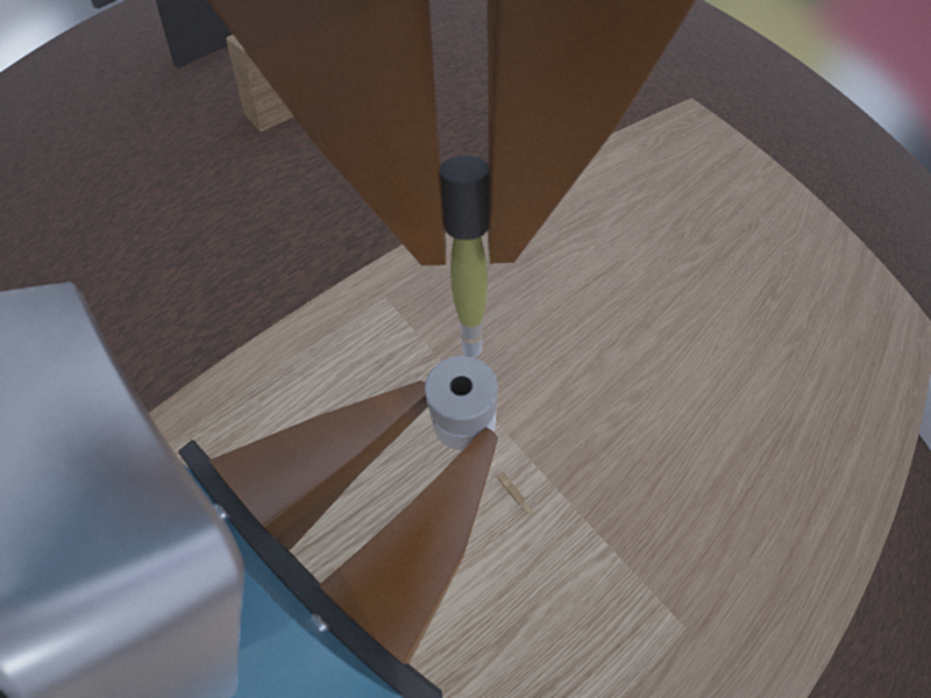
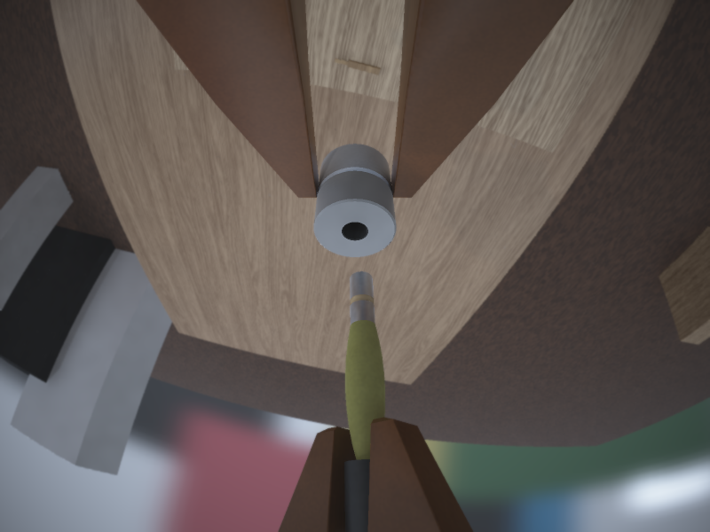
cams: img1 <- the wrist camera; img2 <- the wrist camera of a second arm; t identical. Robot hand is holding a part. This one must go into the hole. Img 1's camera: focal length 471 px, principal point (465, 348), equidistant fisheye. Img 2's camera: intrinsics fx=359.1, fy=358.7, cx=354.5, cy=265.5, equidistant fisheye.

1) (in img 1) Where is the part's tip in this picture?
(472, 349)
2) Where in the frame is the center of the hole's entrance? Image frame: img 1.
(461, 385)
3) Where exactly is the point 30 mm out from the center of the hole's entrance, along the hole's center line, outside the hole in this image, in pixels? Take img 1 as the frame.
(455, 316)
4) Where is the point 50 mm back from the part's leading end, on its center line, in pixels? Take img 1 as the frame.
(464, 182)
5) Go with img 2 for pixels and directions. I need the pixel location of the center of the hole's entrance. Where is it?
(355, 231)
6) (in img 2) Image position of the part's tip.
(361, 277)
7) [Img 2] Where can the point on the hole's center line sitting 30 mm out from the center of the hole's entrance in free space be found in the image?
(355, 352)
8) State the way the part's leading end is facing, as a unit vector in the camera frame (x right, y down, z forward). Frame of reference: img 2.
[-0.02, -0.79, 0.62]
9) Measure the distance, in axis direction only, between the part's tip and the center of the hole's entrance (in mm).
8.5 mm
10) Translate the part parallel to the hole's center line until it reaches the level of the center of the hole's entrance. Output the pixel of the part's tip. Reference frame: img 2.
(360, 249)
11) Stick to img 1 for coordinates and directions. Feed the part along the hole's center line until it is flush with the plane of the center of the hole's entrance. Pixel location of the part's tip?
(472, 366)
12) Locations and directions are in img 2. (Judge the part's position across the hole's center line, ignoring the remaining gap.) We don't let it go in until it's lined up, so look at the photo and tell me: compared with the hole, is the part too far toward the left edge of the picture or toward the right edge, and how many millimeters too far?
Toward the right edge, 1.3 mm
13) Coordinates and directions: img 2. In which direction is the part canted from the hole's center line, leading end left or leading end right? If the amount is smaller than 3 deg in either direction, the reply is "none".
none
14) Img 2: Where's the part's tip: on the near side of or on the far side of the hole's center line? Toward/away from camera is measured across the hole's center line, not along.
far side
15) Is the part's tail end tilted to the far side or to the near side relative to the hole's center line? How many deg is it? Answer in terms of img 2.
far side, 0.9 deg
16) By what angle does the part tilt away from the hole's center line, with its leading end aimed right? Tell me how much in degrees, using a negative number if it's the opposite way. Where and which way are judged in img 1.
0.3
